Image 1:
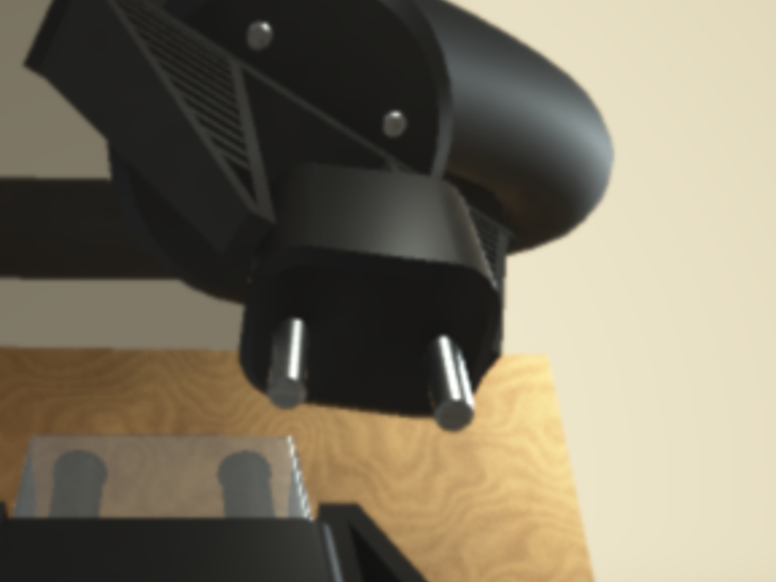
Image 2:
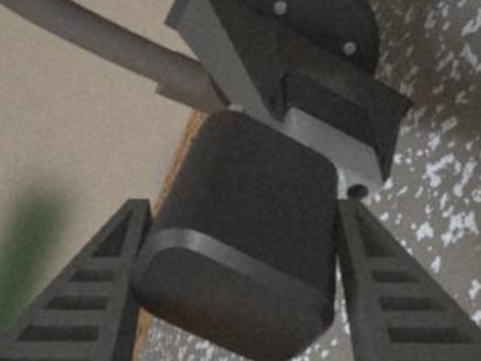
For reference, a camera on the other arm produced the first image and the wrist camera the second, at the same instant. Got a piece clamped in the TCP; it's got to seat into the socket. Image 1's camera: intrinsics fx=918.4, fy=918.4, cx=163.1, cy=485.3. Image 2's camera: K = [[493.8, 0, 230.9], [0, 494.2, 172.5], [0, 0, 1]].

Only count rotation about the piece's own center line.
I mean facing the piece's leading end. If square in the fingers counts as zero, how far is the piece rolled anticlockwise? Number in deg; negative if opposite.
26.6
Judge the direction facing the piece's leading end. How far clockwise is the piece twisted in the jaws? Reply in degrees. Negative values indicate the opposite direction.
-26.6
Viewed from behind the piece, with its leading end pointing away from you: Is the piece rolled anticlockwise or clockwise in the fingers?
clockwise
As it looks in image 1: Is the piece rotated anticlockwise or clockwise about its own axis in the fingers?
anticlockwise
